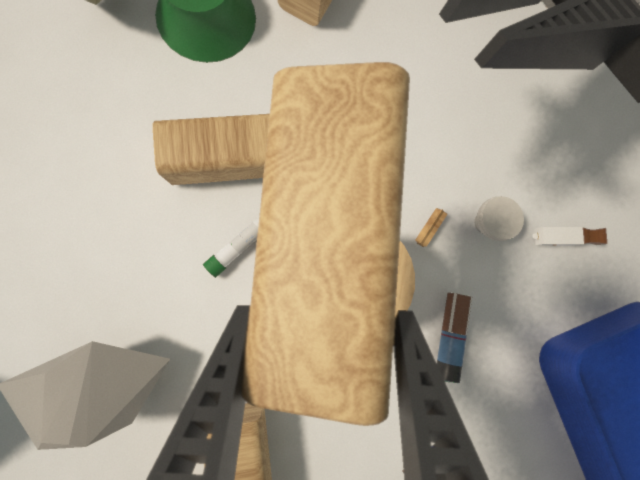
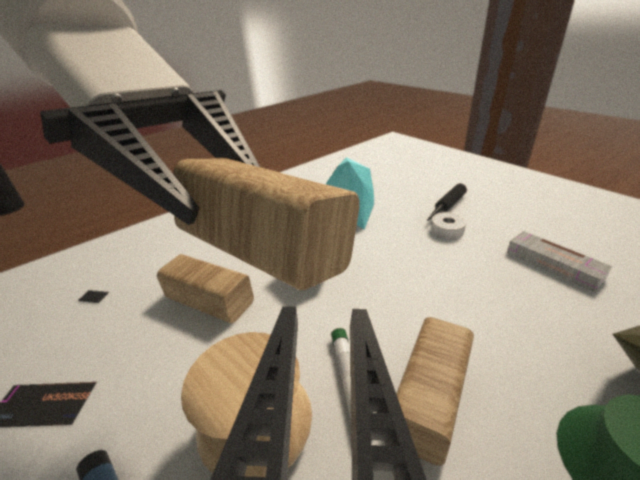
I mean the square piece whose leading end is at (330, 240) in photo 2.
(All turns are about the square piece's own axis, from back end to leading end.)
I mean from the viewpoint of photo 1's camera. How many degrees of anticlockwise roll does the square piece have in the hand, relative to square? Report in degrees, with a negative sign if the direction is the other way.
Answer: +11.7
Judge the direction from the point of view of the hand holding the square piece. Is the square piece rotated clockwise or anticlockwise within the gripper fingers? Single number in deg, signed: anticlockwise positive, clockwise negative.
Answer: +11.7
